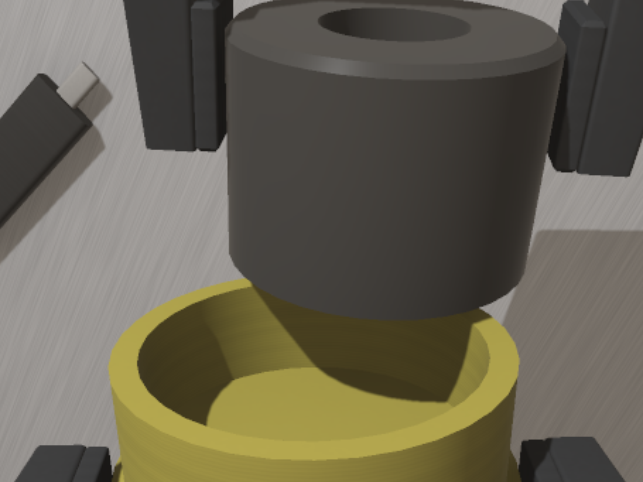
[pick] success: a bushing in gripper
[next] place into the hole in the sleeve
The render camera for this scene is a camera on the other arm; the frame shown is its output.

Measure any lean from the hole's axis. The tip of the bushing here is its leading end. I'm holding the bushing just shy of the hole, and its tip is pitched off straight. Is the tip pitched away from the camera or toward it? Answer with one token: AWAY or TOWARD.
AWAY
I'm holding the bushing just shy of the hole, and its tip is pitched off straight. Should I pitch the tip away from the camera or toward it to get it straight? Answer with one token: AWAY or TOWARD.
TOWARD
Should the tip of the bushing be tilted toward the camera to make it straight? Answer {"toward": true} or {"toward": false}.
{"toward": true}
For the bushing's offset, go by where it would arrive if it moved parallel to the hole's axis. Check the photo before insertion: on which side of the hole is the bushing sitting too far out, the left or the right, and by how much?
The right, 7 mm
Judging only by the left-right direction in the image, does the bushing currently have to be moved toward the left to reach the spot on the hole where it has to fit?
Yes
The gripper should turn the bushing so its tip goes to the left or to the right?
So the tip goes to the right.
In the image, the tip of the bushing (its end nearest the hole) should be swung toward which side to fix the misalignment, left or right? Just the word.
right
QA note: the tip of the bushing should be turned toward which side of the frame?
Right
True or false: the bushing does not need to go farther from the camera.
True
